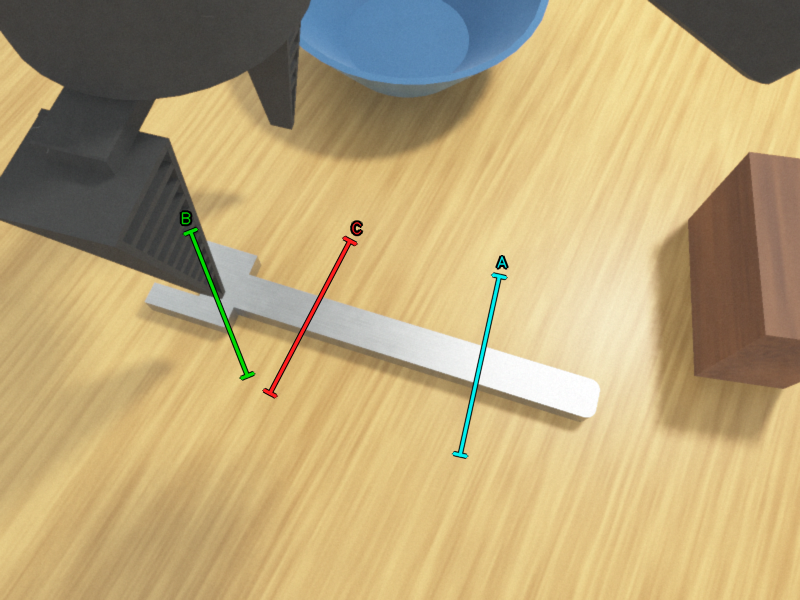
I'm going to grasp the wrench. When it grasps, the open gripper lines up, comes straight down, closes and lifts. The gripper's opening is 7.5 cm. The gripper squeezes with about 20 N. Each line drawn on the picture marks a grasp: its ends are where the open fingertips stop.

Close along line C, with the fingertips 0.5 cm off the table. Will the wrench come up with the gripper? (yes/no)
yes
